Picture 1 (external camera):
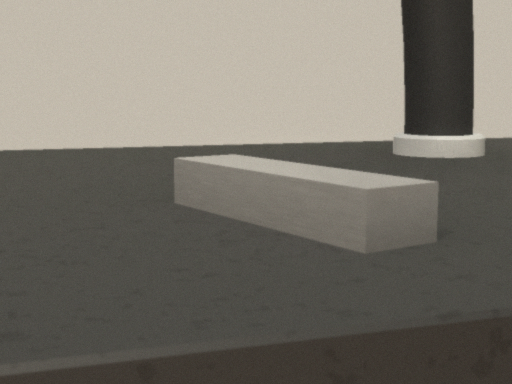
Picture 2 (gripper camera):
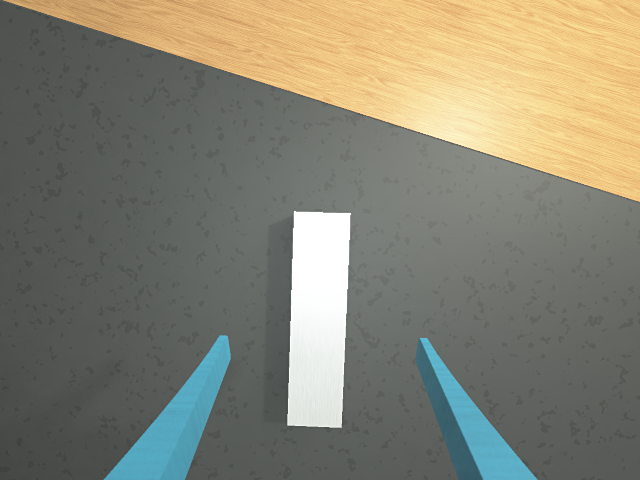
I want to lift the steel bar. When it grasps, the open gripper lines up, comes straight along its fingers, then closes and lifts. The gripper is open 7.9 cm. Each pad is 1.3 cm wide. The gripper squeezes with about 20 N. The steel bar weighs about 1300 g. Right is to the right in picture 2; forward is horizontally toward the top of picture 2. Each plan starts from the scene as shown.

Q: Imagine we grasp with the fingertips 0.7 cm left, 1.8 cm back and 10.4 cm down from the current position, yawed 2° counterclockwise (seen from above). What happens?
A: It's held firmly, and lifts cleanly.

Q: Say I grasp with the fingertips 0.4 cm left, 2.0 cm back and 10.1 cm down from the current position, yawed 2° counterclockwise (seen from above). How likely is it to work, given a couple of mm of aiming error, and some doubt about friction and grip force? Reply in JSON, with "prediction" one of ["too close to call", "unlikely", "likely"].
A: {"prediction": "too close to call"}

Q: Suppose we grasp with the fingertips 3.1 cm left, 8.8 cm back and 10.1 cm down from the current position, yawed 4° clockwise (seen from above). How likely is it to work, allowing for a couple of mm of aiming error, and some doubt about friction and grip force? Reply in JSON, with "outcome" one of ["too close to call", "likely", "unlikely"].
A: {"outcome": "unlikely"}

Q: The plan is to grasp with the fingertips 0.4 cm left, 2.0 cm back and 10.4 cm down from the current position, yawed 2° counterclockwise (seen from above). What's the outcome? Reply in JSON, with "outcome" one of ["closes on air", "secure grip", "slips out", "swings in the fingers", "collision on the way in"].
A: {"outcome": "secure grip"}

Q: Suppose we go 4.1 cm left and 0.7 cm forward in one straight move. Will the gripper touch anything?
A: No

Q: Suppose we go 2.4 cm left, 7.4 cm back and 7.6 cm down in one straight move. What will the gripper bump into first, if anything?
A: Nothing
